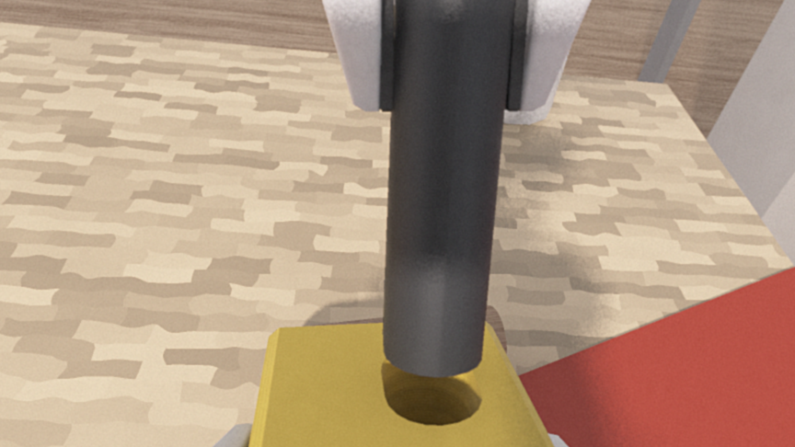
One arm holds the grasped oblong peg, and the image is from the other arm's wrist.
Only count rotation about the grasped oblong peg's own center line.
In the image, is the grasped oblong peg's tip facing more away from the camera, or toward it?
away
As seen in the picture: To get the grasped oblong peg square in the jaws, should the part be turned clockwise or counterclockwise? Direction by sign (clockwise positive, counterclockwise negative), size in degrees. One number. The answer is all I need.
-4.1
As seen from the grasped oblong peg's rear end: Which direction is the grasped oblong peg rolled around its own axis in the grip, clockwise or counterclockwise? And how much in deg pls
clockwise, 4.1 degrees
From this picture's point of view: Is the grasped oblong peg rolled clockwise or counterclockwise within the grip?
clockwise
